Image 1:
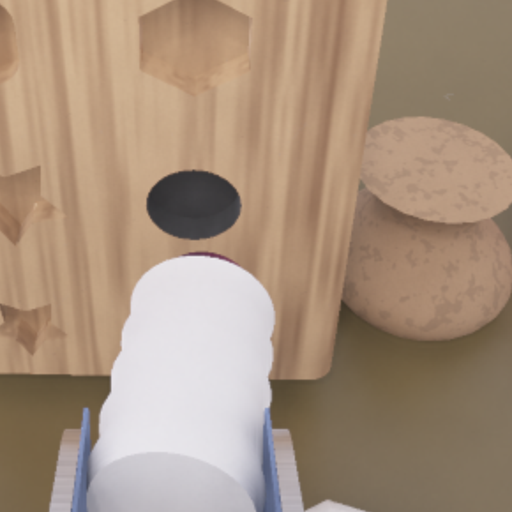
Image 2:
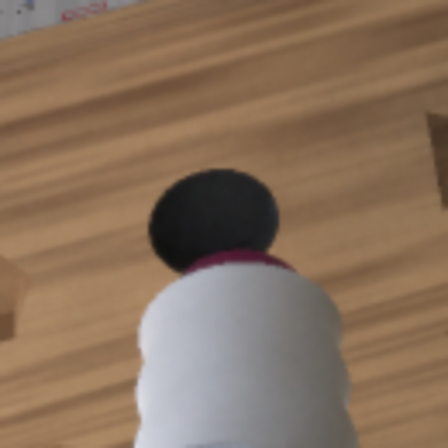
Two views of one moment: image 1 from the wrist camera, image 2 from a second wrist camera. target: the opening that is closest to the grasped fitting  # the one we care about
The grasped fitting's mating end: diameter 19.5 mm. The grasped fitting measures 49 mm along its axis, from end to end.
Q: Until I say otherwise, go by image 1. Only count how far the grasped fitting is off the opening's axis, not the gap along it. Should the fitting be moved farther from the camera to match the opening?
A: No
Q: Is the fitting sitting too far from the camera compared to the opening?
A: Yes
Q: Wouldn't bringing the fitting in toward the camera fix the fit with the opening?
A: Yes
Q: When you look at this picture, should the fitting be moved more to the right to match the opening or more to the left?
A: left
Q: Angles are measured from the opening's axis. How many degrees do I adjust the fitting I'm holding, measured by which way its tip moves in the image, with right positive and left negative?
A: -6°
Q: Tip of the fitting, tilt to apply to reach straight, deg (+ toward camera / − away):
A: 9°
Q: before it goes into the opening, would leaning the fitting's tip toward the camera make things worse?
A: no
